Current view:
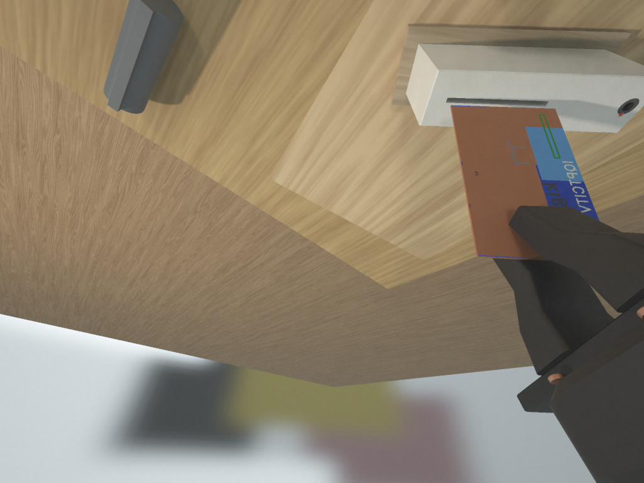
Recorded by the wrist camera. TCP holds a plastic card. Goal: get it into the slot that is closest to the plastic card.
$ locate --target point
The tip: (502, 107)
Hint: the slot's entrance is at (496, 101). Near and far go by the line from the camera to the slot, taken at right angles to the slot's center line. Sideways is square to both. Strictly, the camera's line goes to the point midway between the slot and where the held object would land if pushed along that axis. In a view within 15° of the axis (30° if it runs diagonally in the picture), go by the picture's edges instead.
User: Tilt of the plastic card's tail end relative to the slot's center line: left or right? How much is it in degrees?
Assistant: 15° left

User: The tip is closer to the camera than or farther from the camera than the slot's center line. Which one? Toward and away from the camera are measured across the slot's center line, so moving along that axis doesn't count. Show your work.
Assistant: Tip at (502, 107), slot at (496, 101)
Gap along the axis ≈ 9.3 mm
Pushed straight in, it lands at (495, 100)
Its miss has a component of 2.3 px closer to the camera
Scale that way ≈ 1.47 px/mm
Offset = 2.3 / 1.47 = 1.6 mm
Answer: closer

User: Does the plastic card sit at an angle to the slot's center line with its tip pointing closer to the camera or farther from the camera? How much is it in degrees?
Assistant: 8° closer

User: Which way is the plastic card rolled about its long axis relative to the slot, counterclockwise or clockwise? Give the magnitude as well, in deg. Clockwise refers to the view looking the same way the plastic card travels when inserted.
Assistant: 1° counterclockwise

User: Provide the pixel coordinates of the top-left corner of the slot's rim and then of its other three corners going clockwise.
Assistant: (447, 97), (548, 101), (545, 106), (445, 102)

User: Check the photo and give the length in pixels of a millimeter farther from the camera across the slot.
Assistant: 1.5

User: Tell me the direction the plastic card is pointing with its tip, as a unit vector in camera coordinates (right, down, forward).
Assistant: [0.07, -0.93, 0.37]

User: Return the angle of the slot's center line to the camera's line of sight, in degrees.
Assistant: 35
